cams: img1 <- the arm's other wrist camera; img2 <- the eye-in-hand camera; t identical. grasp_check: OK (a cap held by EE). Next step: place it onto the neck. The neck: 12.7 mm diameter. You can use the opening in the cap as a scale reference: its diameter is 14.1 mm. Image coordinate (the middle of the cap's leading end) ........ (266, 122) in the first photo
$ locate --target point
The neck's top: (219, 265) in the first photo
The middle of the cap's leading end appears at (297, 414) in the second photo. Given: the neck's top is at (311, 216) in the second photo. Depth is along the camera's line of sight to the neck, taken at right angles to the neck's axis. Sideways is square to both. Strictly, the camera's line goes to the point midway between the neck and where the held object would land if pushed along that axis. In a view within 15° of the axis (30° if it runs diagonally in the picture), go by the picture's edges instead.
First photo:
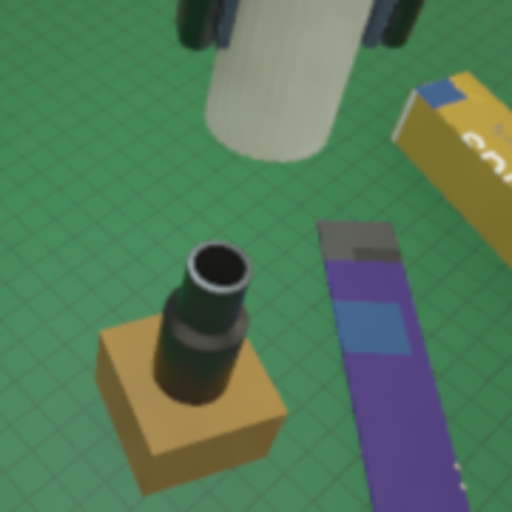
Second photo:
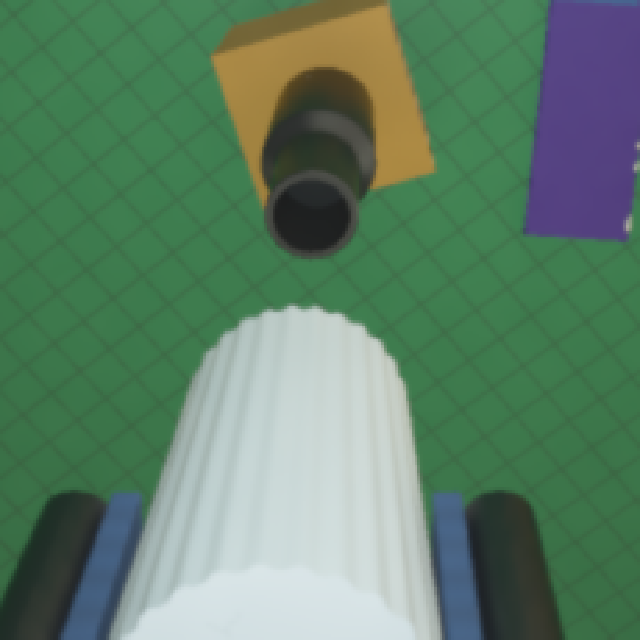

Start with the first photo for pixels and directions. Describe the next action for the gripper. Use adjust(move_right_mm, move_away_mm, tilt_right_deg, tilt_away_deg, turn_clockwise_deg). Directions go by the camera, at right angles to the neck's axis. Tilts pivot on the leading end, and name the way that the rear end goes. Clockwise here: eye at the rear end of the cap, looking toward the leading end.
adjust(-1.0, -0.4, 1, -7, 0)
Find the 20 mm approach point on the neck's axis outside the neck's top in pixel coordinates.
(238, 199)
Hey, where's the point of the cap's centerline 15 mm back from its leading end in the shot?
(287, 42)
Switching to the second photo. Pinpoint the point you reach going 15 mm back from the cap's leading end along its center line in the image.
(287, 537)
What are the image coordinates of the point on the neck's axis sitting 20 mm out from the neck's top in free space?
(300, 297)
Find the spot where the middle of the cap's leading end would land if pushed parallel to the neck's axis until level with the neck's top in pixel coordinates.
(319, 216)
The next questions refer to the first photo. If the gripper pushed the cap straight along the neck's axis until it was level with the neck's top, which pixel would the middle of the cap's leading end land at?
(225, 265)
